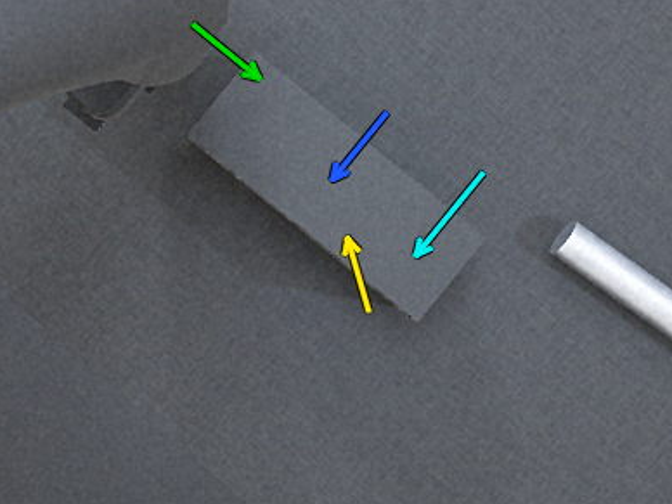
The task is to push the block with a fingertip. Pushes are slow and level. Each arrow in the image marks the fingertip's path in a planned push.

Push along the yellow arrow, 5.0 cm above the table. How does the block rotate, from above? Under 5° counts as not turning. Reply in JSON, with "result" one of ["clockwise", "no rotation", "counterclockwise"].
{"result": "counterclockwise"}
